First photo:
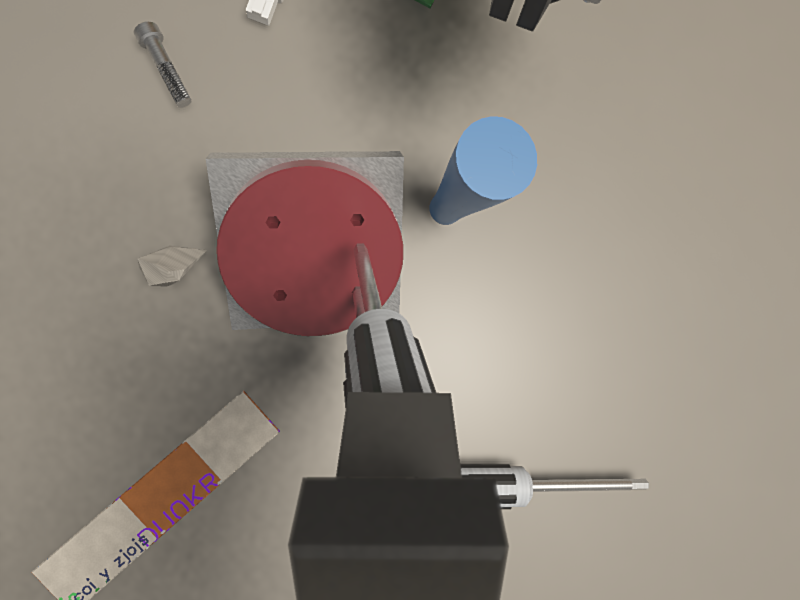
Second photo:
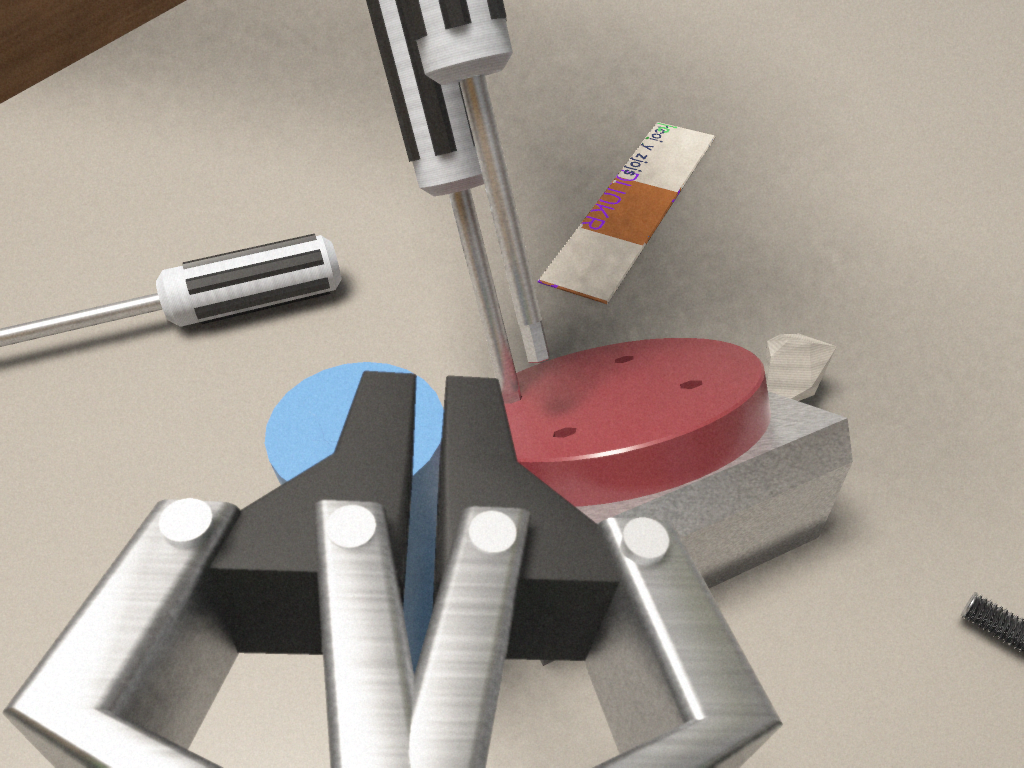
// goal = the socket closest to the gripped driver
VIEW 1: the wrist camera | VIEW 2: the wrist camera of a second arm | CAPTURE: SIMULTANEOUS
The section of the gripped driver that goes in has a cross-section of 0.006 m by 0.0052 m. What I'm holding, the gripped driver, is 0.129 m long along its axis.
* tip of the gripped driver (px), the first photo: (360, 248)
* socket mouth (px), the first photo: (357, 220)
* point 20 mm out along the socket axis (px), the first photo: (361, 236)
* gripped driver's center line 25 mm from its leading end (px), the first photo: (365, 273)
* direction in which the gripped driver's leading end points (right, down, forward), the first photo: [-0.15, -0.47, 0.87]
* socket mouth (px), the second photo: (564, 432)
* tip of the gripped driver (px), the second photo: (539, 359)
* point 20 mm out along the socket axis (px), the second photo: (547, 356)
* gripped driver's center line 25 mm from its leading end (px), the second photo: (516, 262)
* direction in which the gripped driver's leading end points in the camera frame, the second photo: [0.23, 0.93, 0.30]
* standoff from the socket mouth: 1.79 cm
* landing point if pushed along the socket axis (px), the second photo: (554, 425)
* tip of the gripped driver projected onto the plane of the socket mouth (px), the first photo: (356, 233)

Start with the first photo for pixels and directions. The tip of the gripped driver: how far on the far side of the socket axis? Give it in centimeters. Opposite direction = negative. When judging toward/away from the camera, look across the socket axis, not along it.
0.64

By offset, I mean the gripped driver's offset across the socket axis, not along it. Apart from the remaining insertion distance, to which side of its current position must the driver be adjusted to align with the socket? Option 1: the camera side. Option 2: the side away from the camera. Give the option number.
1

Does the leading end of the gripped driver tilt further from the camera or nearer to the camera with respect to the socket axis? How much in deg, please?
0°
